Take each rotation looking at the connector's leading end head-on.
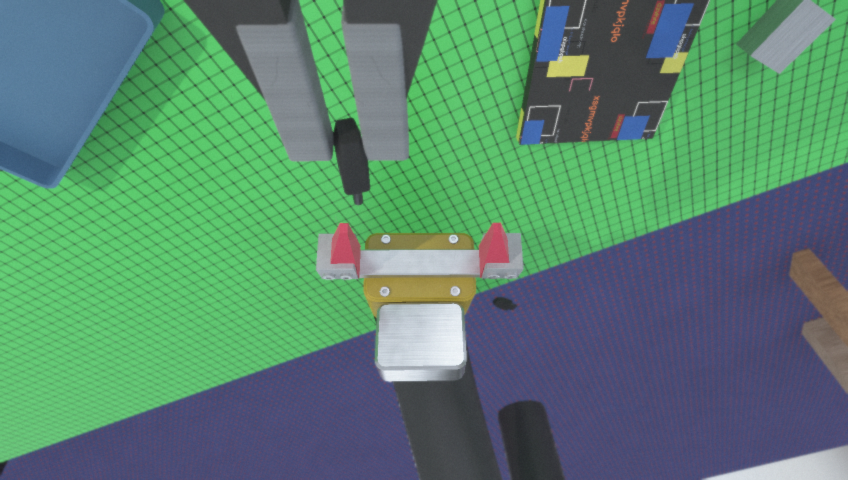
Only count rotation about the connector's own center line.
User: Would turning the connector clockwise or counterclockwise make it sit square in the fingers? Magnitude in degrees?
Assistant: Counterclockwise, 15°
